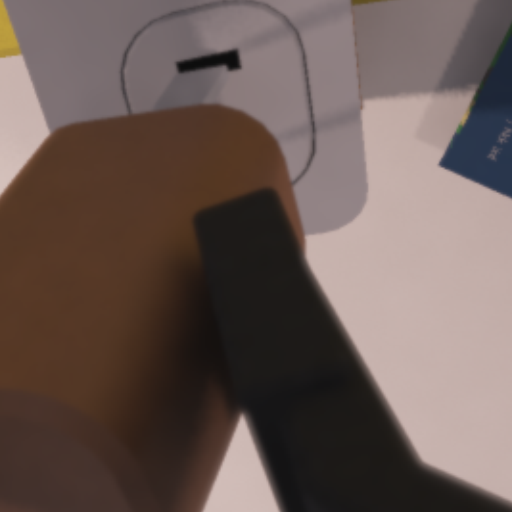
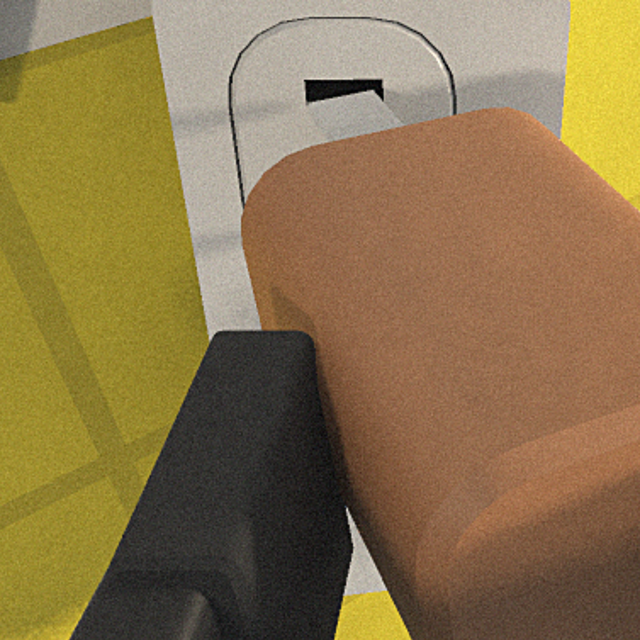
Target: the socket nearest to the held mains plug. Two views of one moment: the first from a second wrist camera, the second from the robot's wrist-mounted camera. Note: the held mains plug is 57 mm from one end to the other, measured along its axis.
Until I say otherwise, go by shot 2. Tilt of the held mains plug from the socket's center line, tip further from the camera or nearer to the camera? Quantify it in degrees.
Nearer, 1°
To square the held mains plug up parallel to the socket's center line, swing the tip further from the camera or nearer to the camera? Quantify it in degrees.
Further, 1°
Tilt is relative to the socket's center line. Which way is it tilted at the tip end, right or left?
left
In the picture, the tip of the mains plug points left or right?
left
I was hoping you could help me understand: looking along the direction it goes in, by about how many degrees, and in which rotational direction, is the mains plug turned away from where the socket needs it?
4° counterclockwise
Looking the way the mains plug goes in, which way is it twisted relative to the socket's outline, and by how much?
Counterclockwise, 4°
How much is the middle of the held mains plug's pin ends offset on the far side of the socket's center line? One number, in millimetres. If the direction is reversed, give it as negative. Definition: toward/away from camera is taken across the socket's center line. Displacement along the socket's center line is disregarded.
0.0
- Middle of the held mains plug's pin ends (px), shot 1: [217, 122]
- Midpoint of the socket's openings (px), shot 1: [218, 113]
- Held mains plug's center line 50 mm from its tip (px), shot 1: [33, 434]
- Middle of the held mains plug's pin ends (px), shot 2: [349, 163]
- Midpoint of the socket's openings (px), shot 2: [348, 153]
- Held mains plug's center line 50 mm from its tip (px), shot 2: [593, 488]
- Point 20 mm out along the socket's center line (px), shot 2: [363, 258]
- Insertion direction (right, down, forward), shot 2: [-0.22, -0.63, 0.74]
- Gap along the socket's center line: 2.1 mm
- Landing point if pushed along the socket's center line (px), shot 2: [348, 153]
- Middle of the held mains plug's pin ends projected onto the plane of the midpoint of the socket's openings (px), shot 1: [218, 113]
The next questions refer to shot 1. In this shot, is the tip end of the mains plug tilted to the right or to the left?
It's tilted to the right.
